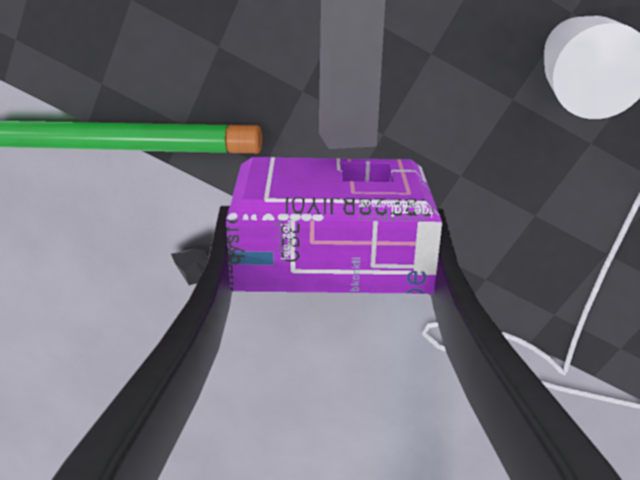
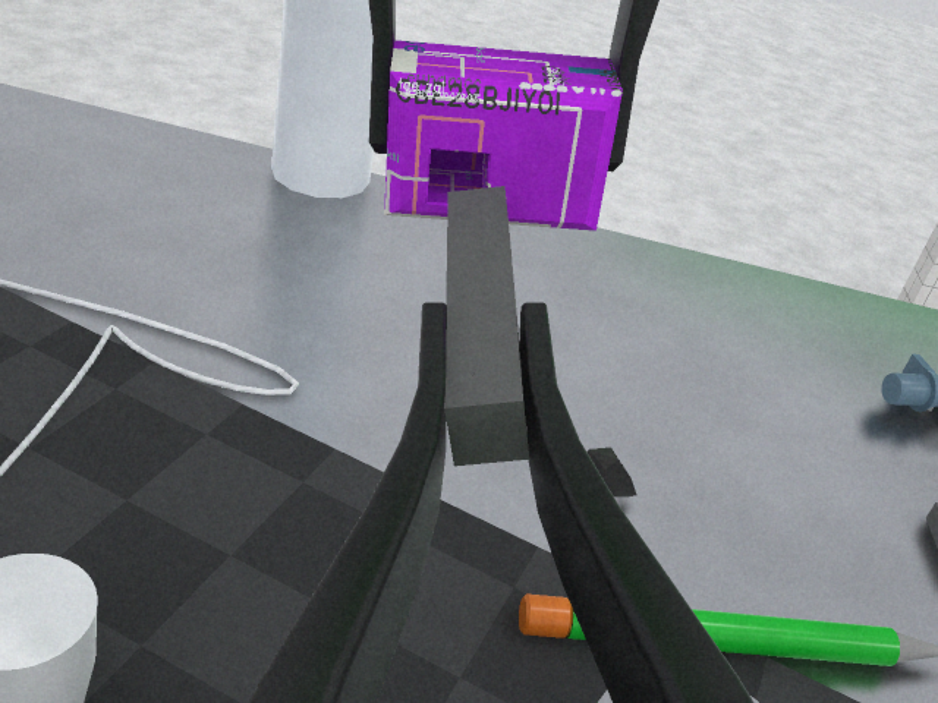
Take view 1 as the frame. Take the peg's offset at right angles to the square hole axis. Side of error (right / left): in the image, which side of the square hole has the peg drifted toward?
Left
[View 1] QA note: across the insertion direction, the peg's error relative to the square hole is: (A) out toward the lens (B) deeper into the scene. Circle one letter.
B
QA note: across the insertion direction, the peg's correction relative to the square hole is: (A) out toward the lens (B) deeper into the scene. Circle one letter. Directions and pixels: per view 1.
A
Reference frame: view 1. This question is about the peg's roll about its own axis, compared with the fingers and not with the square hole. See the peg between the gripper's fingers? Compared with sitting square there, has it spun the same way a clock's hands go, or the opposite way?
It has spun the opposite way to a clock's hands, by 7°.
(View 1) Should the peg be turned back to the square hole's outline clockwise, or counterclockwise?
clockwise
